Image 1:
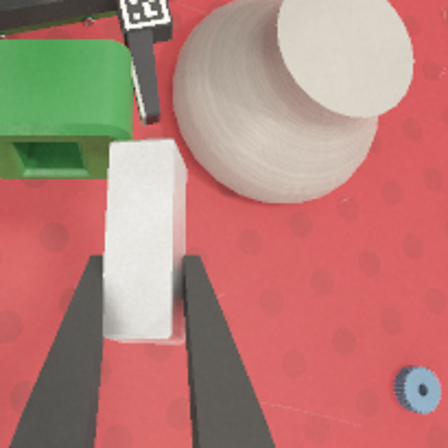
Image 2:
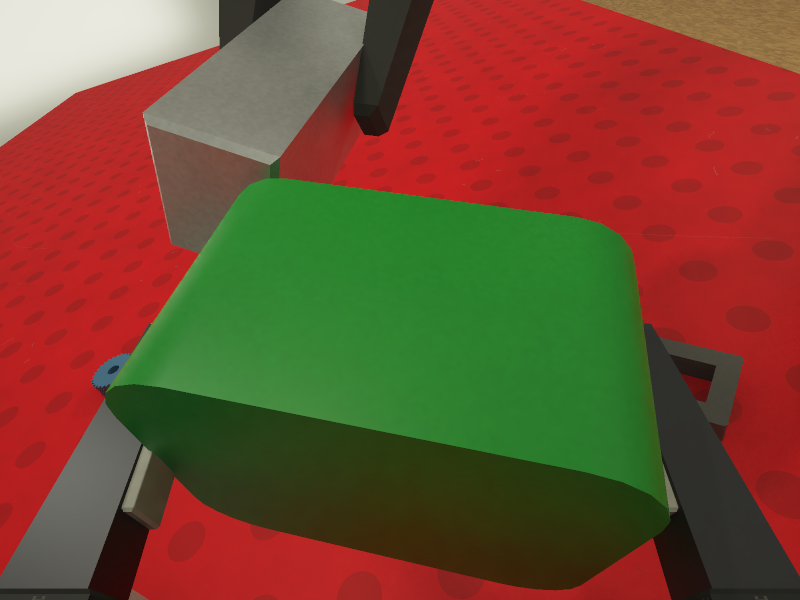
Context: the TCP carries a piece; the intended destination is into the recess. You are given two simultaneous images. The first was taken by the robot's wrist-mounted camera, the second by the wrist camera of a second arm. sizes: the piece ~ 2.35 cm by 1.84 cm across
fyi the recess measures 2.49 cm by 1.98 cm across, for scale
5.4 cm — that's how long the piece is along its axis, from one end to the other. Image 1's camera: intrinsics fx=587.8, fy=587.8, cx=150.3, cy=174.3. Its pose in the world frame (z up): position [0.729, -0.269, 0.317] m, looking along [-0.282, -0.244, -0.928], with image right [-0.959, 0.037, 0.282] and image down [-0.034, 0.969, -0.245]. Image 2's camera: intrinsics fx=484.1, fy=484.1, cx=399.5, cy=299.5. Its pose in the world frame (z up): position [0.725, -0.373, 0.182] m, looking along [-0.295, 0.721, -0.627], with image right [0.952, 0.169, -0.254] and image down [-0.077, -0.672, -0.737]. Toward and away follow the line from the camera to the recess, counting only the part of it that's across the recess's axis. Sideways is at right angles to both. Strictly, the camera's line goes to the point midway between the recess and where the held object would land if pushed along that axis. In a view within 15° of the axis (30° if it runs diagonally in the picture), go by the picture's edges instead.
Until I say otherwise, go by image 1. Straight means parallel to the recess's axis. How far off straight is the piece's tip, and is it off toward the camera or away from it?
2°, toward the camera
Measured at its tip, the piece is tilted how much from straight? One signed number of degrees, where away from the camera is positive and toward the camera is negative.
-2°
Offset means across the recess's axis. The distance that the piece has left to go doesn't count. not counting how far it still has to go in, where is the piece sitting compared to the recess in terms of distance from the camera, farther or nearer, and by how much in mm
nearer, 13.3 mm
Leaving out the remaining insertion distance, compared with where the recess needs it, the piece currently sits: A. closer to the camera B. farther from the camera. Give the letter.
A
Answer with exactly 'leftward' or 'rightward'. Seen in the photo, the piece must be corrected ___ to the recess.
leftward
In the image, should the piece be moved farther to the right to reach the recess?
No
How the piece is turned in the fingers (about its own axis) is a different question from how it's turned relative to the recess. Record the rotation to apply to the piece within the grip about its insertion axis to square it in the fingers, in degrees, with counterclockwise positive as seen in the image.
-12°
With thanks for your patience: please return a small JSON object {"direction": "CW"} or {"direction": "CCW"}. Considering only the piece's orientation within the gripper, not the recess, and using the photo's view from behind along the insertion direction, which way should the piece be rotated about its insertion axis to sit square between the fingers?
{"direction": "CW"}
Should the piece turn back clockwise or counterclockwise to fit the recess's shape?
clockwise
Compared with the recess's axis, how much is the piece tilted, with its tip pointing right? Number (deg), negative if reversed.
1
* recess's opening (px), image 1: [49, 160]
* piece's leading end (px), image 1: [150, 153]
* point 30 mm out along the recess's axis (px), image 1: [43, 252]
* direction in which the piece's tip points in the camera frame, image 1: [0.03, -0.95, 0.33]
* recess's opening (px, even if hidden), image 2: [428, 301]
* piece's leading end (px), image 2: [215, 209]
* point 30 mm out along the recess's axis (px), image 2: [455, 181]
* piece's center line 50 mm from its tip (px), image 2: [329, 68]
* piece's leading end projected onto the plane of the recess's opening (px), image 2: [208, 218]
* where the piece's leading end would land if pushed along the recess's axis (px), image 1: [150, 146]
